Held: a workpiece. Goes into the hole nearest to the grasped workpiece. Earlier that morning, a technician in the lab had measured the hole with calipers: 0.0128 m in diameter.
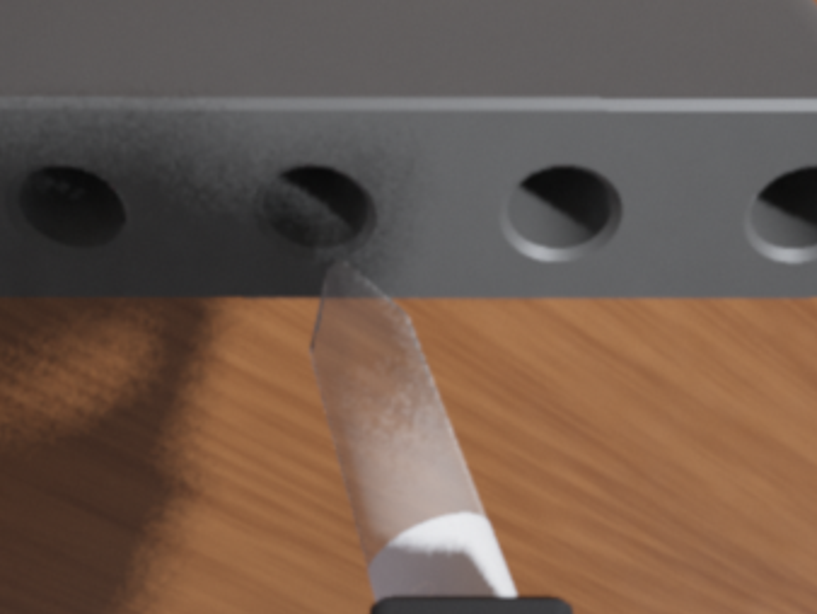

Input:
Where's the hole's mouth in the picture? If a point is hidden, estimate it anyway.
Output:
(314, 214)

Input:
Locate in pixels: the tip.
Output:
(338, 270)

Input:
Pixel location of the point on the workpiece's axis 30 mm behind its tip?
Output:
(412, 496)

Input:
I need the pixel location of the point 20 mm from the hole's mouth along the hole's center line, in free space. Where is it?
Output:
(284, 336)

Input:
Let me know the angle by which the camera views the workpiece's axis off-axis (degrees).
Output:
50°

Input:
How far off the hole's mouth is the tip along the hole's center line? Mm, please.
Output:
3.4 mm

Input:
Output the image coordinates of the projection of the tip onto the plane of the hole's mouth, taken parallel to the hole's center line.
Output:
(342, 252)

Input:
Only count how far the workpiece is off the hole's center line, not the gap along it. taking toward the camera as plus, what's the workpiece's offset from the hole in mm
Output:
-5.1 mm

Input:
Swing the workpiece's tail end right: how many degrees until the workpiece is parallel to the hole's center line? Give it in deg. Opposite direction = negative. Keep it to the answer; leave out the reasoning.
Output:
-22

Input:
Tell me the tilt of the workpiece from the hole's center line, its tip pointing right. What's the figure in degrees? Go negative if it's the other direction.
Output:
-22

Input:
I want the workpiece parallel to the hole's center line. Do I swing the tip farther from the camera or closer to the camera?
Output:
Farther

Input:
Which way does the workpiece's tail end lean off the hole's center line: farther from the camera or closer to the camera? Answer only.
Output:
Farther

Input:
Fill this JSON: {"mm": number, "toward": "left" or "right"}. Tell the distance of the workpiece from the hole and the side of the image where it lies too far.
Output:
{"mm": 4.3, "toward": "right"}

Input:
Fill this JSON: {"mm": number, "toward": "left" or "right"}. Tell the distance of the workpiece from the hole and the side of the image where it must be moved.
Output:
{"mm": 4.3, "toward": "left"}
